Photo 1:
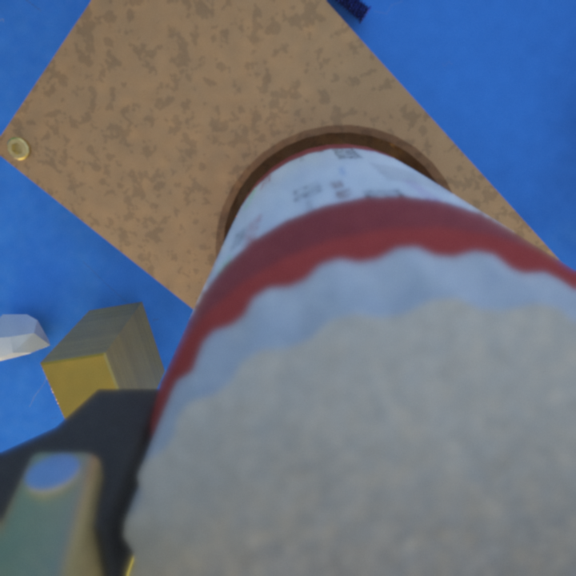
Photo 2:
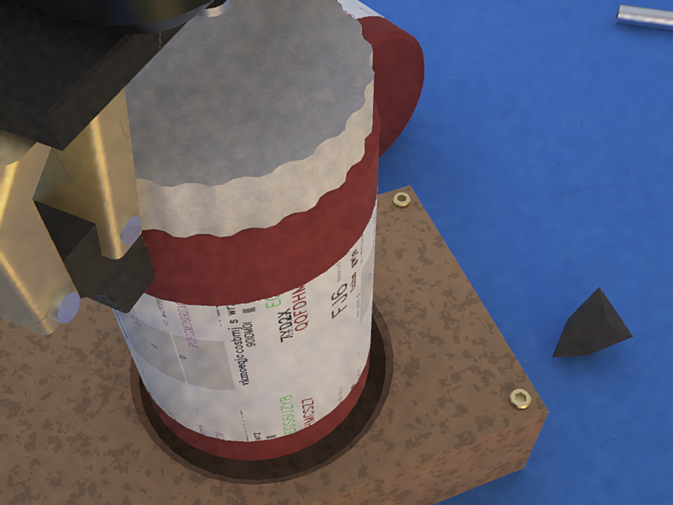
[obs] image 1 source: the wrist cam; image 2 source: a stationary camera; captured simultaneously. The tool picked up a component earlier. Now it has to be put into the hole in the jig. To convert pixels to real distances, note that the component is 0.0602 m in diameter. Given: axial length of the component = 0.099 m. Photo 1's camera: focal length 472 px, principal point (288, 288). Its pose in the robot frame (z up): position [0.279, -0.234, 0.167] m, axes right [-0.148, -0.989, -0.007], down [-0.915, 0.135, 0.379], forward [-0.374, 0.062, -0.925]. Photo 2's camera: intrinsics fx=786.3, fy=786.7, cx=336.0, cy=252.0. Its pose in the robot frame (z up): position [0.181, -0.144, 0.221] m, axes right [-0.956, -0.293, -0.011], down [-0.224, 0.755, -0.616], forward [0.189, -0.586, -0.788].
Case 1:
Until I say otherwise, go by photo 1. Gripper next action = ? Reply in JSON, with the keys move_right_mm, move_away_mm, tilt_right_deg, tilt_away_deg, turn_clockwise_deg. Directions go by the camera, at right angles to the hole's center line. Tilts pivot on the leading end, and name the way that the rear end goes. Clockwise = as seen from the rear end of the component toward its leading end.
{"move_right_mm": 0.3, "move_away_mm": 1.0, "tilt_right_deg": 0, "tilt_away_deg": 0, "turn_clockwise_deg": 0}
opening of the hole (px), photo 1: (338, 254)
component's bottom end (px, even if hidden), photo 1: (336, 251)
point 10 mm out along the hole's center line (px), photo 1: (341, 265)
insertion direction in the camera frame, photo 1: [0.01, -0.38, 0.93]
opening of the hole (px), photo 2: (262, 357)
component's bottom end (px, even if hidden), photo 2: (258, 357)
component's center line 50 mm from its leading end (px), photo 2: (238, 242)
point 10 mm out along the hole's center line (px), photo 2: (259, 337)
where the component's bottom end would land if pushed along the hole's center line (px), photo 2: (258, 358)
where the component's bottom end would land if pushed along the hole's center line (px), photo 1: (336, 251)
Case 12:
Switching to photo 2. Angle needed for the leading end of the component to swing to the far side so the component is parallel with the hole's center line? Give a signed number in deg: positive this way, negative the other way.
0
